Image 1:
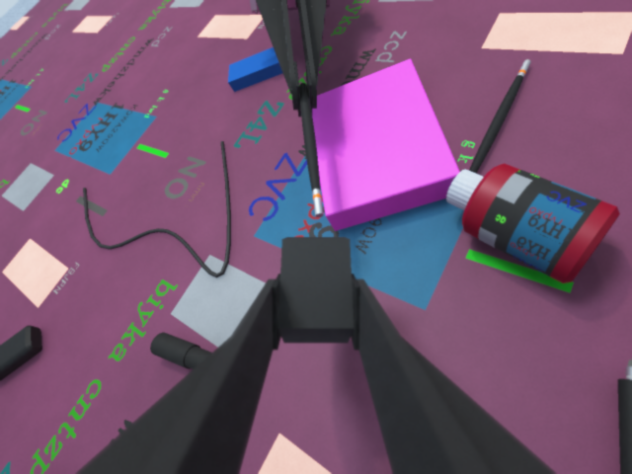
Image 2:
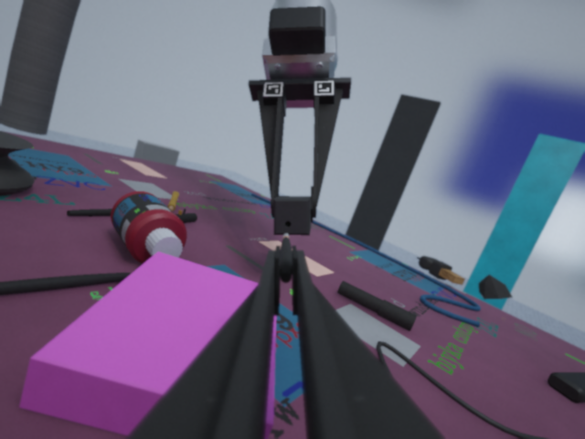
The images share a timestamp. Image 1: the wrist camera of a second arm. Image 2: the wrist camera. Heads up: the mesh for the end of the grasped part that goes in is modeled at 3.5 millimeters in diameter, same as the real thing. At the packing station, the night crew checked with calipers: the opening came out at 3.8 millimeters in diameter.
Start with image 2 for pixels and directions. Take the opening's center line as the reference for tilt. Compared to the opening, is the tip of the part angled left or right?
Left.
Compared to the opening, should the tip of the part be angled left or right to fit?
Right.
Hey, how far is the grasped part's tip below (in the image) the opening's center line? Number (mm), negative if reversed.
4.3
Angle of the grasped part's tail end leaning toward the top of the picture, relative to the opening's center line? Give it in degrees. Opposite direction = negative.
-0.2
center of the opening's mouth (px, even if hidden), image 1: (321, 254)
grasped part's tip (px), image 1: (319, 215)
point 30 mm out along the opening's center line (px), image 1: (321, 189)
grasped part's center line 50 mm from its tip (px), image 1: (308, 127)
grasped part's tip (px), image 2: (286, 236)
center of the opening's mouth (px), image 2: (288, 224)
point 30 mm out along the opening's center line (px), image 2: (282, 231)
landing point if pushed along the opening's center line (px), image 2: (289, 230)
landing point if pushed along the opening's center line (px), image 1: (319, 258)
